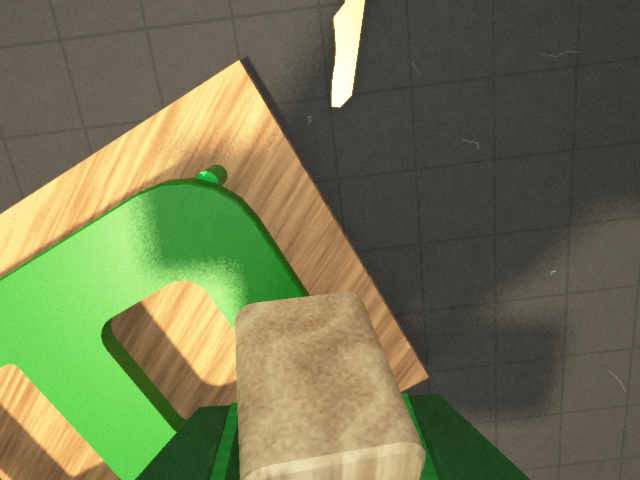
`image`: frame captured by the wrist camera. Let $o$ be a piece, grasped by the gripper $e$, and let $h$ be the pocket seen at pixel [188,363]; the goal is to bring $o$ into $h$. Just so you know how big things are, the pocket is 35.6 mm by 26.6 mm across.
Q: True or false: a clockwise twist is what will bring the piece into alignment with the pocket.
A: False
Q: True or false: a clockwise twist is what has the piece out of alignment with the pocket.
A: True
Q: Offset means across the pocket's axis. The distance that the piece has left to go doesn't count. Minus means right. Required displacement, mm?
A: 22.4 mm
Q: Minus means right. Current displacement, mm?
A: -22.4 mm
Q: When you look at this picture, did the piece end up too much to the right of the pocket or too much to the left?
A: right
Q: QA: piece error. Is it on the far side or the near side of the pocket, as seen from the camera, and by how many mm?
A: Near side, 14.3 mm
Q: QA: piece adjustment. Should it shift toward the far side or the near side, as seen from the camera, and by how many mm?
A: Far side, 14.3 mm
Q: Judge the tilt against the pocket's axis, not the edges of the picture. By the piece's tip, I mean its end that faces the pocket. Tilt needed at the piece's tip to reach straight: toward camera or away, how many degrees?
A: Away, 11.2°
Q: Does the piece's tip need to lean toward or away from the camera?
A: It needs to lean away from the camera.
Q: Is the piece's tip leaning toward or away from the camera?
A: It's leaning toward the camera.
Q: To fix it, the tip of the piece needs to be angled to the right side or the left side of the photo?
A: It needs to be angled to the right side.
